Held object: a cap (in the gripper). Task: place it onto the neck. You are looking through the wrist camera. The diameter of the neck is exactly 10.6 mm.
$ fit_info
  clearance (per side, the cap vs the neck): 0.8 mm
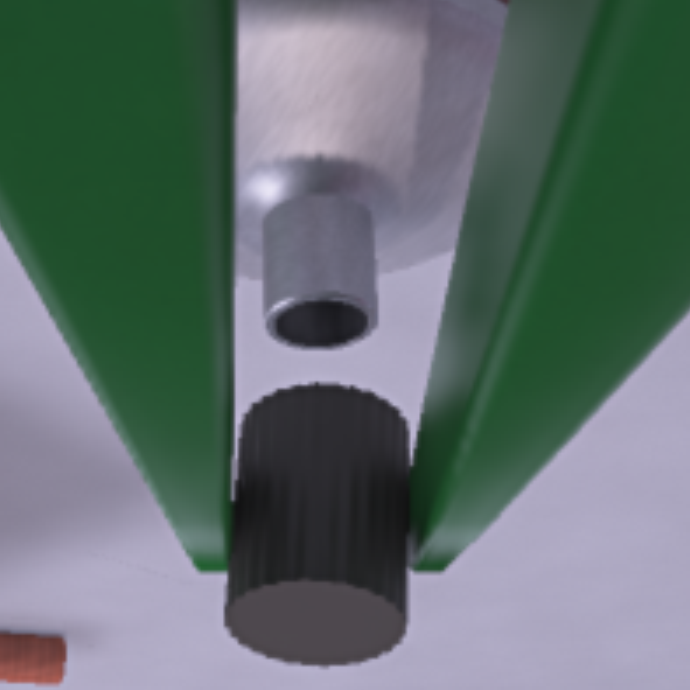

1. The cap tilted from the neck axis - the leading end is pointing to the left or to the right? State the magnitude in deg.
right, 4.2°
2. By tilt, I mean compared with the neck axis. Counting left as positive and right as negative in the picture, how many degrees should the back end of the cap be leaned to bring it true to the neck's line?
-4.2°
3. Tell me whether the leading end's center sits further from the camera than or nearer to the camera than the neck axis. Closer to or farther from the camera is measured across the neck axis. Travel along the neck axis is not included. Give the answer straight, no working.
further
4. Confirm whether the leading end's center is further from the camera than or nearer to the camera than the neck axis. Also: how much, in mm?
further, 8 mm
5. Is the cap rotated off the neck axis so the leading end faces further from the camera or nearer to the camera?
further
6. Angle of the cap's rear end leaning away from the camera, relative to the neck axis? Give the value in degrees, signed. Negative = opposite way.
-9.4
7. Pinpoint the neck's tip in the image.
[321, 324]
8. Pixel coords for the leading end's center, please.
[324, 433]
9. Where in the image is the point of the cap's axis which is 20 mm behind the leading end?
[315, 619]
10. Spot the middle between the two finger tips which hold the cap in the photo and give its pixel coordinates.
[318, 536]
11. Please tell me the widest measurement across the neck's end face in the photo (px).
115 px
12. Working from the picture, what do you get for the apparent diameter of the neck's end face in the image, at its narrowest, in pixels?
57 px
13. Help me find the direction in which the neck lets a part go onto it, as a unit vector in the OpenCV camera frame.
[-0.01, -0.92, 0.39]
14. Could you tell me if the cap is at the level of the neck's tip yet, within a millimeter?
no
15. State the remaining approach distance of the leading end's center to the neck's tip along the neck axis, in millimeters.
8 mm
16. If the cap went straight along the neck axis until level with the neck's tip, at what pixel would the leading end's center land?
[322, 363]
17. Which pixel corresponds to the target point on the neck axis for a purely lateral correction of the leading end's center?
[324, 397]
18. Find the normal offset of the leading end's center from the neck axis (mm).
8 mm
